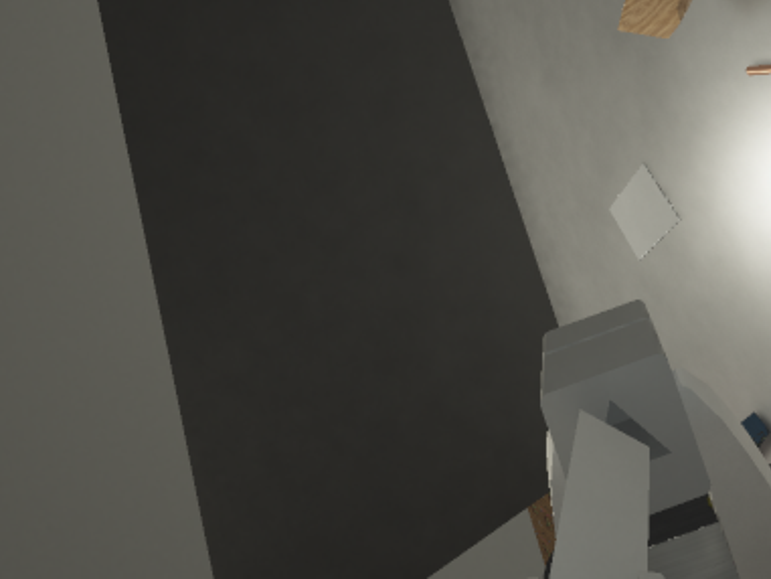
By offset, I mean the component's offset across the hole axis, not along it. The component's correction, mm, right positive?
5 mm
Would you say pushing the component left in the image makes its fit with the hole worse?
Yes
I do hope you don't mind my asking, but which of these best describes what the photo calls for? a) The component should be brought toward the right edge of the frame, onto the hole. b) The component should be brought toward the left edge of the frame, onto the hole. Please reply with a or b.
a
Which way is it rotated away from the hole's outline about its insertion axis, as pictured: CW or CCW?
CCW
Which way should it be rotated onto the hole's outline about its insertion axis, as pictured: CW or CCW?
CW
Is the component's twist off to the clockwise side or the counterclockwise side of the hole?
counterclockwise
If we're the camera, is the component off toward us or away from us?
toward us
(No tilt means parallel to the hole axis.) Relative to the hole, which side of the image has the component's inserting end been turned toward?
Right
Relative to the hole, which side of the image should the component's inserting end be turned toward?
Left
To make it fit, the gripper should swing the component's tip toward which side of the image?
Left
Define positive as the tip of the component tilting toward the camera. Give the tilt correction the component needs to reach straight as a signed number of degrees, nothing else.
-11
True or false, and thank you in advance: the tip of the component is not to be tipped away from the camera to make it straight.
False
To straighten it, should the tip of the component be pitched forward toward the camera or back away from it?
The tip should be pitched back away from the camera.
